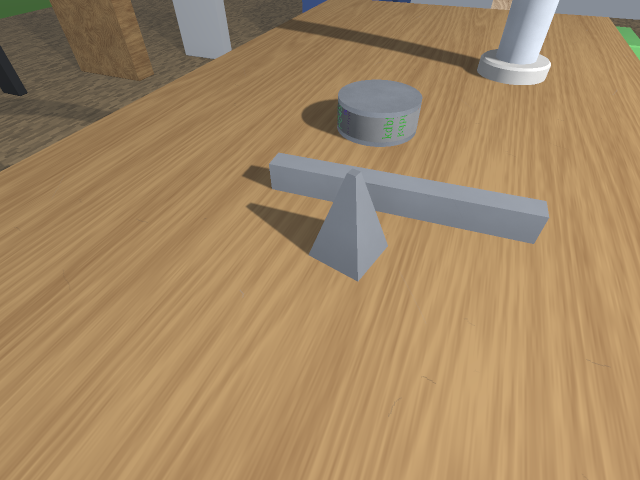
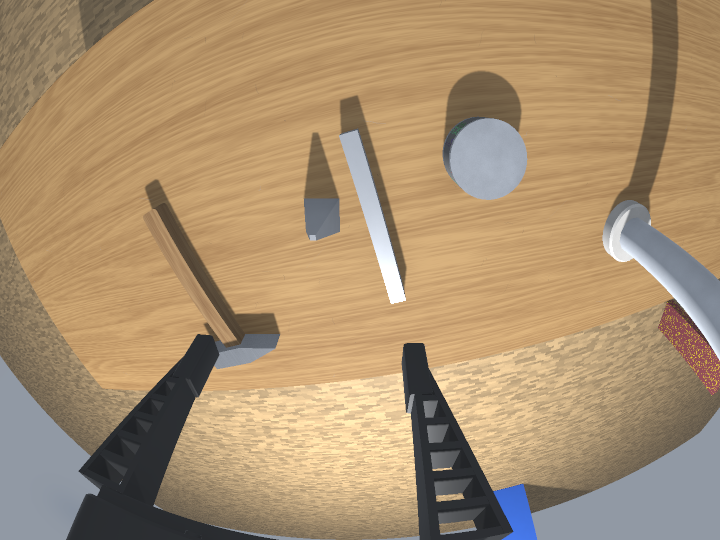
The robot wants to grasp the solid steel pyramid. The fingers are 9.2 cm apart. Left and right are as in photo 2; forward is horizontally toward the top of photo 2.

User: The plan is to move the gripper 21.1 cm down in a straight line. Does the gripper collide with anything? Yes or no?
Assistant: No
